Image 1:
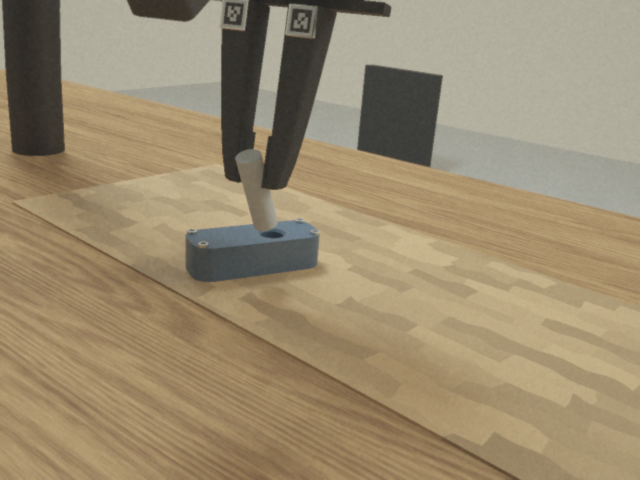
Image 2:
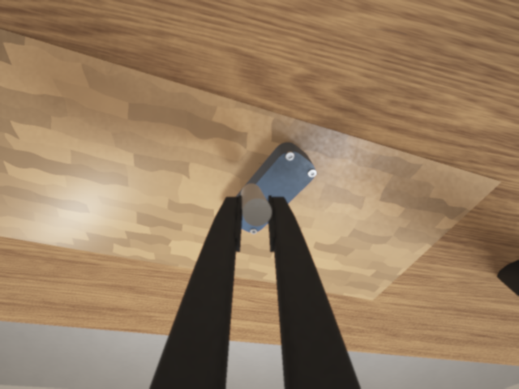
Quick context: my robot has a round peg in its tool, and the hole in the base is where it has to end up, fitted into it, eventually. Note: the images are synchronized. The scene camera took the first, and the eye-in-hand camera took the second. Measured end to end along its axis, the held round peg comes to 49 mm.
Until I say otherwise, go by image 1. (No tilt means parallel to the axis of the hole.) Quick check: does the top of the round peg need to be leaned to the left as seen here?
No.
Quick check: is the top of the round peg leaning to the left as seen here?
Yes.
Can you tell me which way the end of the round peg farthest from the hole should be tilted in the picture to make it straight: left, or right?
Right
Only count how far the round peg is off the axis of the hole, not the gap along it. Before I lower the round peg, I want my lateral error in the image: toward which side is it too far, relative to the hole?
The left.
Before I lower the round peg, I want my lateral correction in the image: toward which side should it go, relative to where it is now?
The right.
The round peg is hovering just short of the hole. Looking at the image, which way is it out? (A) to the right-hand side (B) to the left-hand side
B
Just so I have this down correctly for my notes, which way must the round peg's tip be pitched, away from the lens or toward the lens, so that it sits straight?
Toward
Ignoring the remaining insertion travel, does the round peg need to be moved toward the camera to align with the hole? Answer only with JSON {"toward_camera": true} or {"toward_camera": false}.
{"toward_camera": false}
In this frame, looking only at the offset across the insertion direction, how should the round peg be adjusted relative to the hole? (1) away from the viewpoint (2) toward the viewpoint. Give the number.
1
